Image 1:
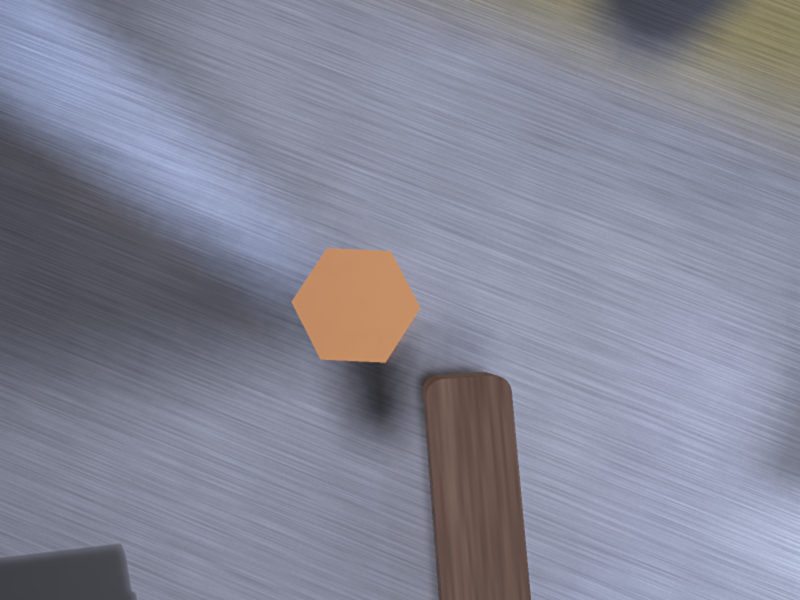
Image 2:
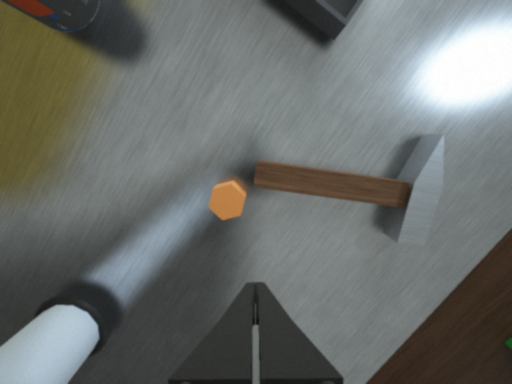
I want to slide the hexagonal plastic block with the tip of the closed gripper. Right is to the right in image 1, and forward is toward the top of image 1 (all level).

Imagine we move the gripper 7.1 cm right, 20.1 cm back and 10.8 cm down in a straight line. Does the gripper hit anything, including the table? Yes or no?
No
